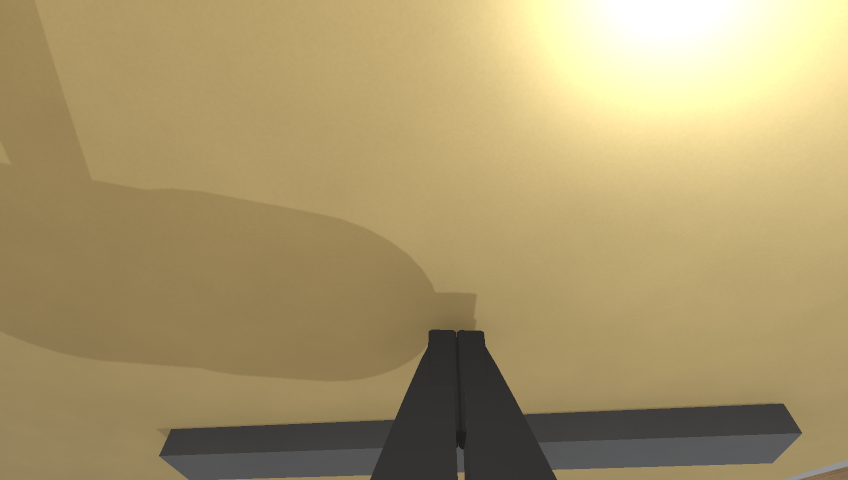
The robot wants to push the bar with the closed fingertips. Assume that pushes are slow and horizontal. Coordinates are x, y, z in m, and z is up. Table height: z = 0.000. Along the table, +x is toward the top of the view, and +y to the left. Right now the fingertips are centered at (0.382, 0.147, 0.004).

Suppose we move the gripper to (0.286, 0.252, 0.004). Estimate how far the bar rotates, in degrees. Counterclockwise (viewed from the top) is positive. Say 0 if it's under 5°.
9

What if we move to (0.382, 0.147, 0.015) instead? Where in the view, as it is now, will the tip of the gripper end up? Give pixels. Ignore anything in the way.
(456, 368)

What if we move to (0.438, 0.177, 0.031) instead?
(323, 285)
